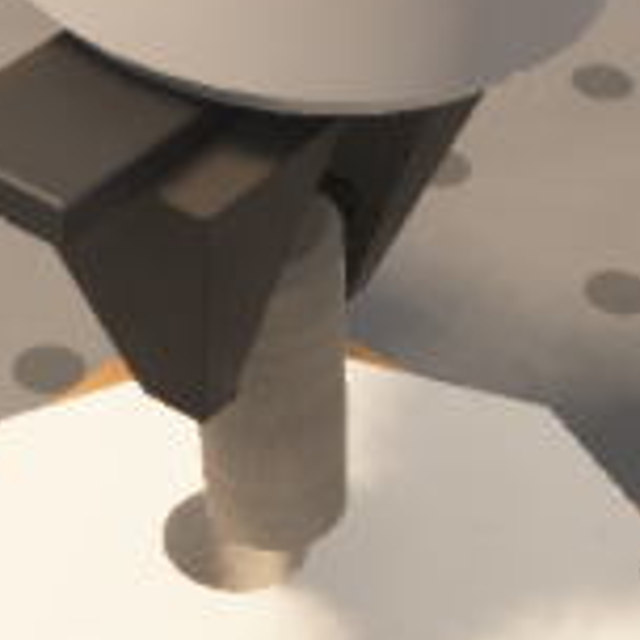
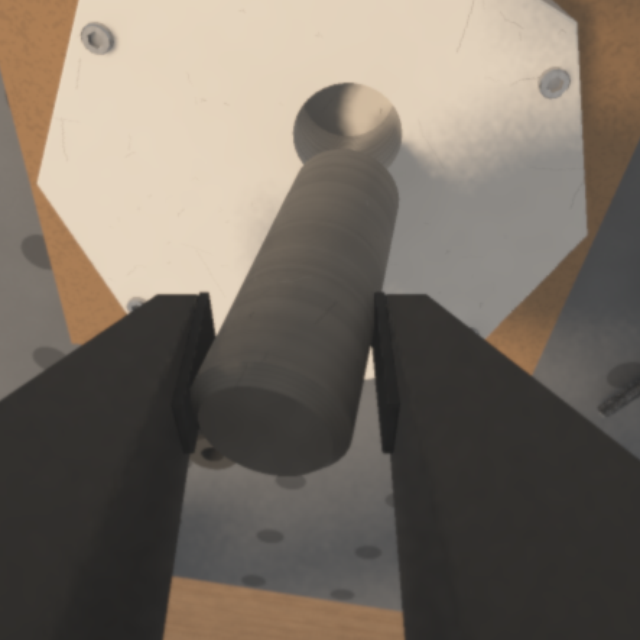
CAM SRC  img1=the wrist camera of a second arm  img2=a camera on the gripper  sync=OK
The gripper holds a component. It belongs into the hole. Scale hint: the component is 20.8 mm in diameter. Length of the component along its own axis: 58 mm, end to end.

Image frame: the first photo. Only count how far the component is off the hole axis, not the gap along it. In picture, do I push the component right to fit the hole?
No

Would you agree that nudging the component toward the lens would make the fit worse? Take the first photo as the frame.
Yes

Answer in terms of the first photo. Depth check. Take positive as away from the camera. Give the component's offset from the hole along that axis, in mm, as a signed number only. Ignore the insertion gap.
-3.3

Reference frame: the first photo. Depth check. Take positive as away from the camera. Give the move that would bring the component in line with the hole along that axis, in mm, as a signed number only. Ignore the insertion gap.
+3.3

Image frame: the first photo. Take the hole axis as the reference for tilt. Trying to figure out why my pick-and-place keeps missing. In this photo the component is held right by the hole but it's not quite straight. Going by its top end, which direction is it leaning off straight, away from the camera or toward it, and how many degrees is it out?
Toward the camera, 8°

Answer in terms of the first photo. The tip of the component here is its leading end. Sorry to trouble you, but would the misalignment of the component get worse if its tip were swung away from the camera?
Yes

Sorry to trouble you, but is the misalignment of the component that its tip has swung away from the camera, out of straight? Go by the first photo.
Yes

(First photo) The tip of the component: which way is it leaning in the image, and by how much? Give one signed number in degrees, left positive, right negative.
-5°
